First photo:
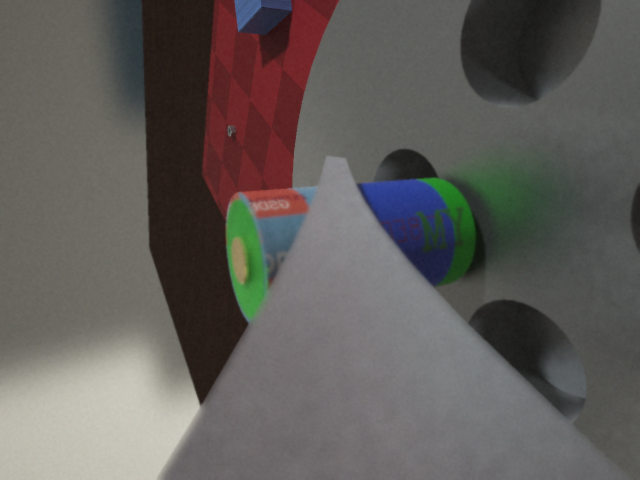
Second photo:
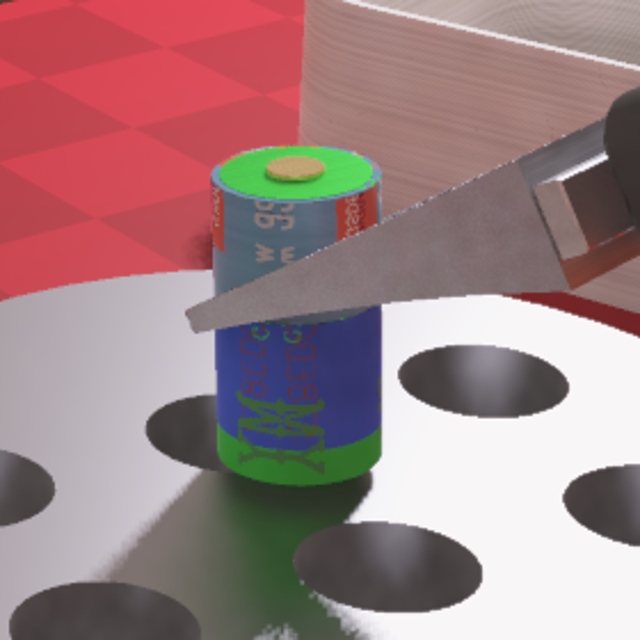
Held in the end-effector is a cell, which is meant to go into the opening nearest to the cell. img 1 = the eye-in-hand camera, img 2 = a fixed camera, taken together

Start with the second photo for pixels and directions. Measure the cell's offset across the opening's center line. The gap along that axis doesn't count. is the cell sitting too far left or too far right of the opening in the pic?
too far right
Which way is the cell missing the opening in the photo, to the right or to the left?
It's missing it to the right.
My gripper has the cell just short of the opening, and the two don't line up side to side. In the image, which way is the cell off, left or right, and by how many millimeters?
Right, 13.9 mm
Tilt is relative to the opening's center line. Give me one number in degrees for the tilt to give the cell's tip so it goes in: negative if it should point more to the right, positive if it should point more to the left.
+3°
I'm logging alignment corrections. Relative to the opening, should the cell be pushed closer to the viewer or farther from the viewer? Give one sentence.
It should be pushed farther from the viewer.
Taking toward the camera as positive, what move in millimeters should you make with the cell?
-12.1 mm
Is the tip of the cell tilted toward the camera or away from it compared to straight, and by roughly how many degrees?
Toward the camera, 2°
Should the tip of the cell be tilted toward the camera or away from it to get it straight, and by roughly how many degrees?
Away from the camera, 2°
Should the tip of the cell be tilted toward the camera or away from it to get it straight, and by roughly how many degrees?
Away from the camera, 2°
